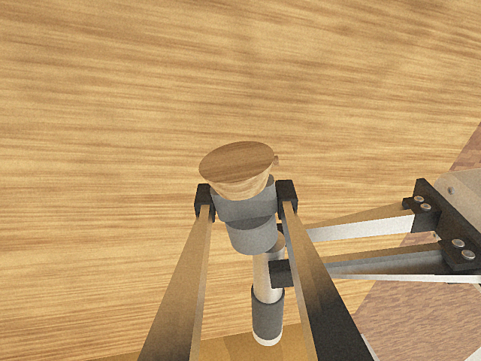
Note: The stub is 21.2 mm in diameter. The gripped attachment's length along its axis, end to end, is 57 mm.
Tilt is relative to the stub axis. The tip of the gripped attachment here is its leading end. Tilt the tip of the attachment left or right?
Left
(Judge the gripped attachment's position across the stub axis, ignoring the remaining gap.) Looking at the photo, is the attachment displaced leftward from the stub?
Yes
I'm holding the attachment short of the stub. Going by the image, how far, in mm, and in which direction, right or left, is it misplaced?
9.2 mm, left
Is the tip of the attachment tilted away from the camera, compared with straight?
Yes
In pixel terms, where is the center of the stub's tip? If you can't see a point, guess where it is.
(268, 240)
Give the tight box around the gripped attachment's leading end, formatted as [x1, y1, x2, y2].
[230, 219, 278, 255]
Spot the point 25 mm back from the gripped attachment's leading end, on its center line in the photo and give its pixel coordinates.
(247, 206)
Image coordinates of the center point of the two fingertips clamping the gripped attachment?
(245, 191)
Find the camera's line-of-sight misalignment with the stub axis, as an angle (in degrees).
43°
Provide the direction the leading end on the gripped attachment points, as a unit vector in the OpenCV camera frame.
[0.19, 0.80, 0.57]
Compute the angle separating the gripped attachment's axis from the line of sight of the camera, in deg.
43°
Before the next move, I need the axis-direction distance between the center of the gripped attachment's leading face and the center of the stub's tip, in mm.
2.3 mm
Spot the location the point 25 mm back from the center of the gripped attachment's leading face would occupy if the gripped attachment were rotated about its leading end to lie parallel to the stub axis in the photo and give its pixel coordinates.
(253, 205)
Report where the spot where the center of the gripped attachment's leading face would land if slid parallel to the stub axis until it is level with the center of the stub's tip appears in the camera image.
(254, 238)
